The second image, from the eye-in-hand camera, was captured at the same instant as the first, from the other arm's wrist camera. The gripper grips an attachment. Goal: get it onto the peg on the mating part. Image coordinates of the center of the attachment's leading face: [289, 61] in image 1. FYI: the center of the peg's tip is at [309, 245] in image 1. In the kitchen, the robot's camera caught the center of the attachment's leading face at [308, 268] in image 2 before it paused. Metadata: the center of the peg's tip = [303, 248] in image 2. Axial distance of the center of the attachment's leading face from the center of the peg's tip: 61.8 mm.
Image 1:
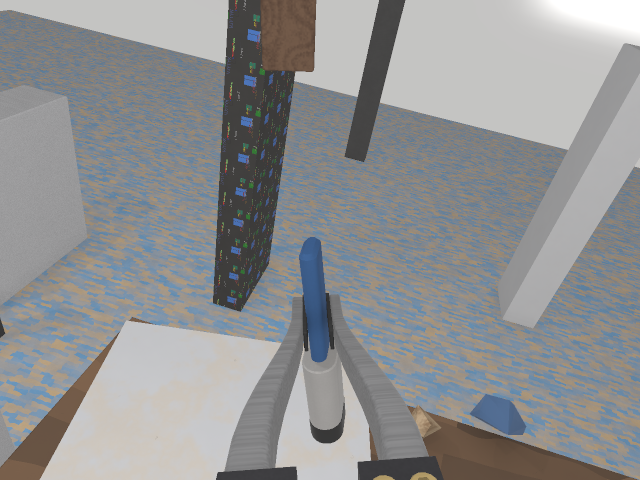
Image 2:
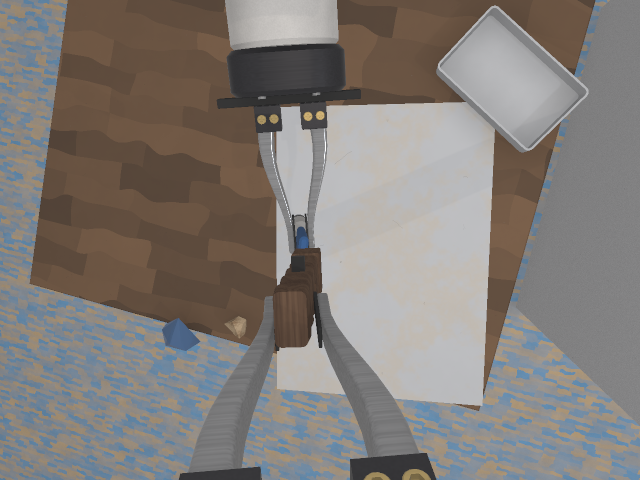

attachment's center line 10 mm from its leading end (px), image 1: [289, 23]
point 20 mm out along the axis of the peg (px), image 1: [304, 194]
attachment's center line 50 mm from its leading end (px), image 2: [301, 289]
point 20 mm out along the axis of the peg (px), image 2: [304, 254]
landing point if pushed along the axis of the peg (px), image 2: [303, 247]
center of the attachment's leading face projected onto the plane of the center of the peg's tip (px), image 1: [309, 246]
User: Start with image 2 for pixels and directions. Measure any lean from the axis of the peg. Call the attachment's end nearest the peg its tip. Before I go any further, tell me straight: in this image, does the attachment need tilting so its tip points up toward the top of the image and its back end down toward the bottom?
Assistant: Yes
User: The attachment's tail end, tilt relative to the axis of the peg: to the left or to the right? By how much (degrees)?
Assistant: left, 7.0 degrees
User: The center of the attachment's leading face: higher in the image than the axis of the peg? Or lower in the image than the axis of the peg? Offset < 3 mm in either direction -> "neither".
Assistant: neither
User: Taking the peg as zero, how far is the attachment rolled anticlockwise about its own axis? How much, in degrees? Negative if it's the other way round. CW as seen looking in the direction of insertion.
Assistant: 9.8
